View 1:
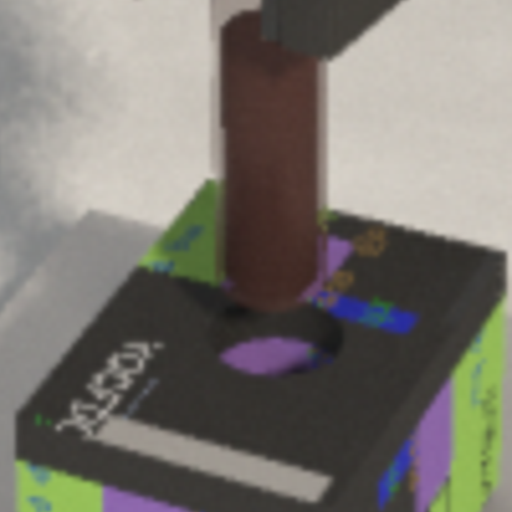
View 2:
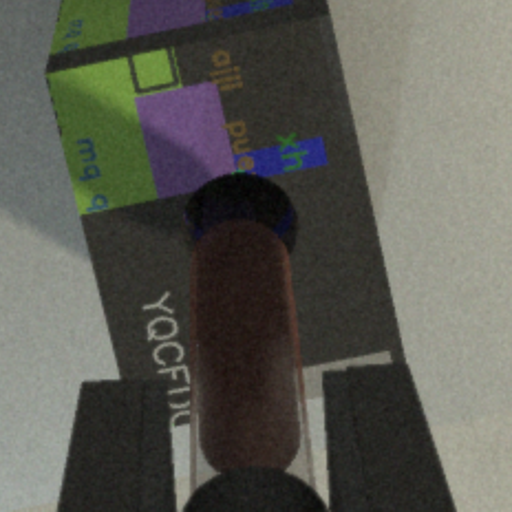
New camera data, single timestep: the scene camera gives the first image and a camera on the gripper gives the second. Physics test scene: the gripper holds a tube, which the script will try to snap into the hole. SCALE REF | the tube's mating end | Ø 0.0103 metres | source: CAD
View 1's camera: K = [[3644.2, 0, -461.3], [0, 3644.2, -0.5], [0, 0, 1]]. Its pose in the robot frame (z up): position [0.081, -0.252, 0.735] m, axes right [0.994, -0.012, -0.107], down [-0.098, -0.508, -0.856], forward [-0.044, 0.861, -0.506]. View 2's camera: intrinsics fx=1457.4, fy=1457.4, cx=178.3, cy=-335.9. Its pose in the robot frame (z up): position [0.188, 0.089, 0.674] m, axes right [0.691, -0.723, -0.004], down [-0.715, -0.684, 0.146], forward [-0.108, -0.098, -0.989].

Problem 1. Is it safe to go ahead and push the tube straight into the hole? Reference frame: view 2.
Yes. It's lined up and straight, so guide it straight in.
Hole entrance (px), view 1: (276, 335)
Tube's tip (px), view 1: (271, 283)
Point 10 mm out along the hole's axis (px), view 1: (275, 248)
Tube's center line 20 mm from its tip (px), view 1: (270, 102)
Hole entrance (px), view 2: (239, 227)
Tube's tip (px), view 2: (239, 261)
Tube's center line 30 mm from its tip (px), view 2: (250, 456)
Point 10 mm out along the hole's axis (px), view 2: (243, 279)
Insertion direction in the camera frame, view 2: [0.00, -0.15, 0.99]
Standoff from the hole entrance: 6 mm
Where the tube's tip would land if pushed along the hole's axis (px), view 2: (237, 230)
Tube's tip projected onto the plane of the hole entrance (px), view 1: (272, 335)
